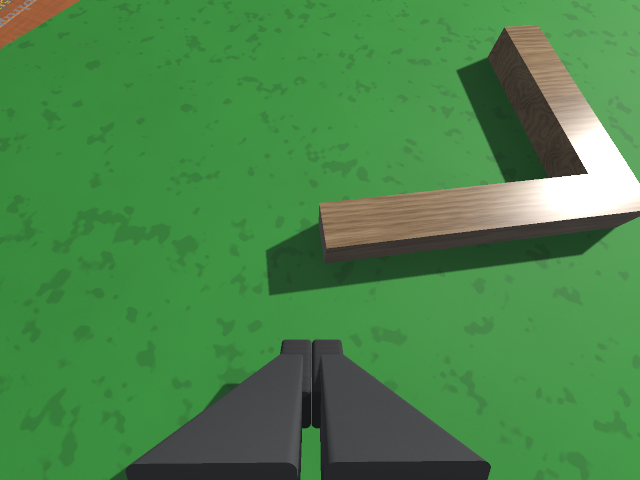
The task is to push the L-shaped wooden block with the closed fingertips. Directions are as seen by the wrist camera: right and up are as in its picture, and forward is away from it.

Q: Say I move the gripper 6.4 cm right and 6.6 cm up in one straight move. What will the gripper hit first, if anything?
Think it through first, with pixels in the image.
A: Path of the gripper's tip: [311, 356] to [499, 162]
Height above the table: 1.2 cm to 4.0 cm
Nothing is in the way.
Answer: Nothing
